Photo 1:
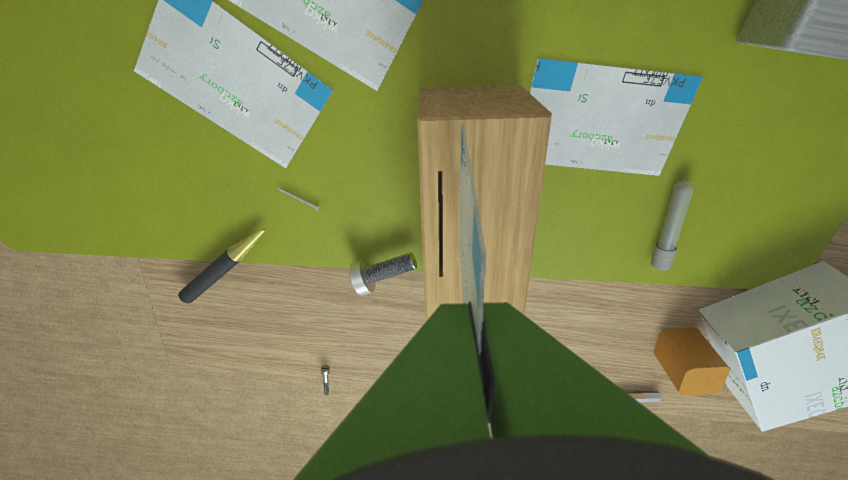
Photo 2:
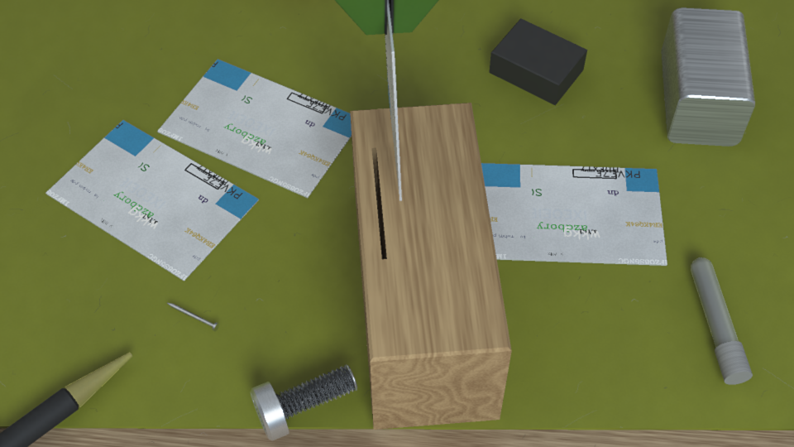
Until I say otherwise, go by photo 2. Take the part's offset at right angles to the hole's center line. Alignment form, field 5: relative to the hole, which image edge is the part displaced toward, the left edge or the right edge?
Right edge
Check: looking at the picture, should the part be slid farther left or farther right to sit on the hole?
Farther left
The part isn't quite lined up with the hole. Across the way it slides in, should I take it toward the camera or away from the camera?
toward
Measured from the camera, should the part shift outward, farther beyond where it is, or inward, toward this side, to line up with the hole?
Inward
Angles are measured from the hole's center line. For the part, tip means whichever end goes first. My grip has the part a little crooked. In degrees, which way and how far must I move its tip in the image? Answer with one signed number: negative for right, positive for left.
2°
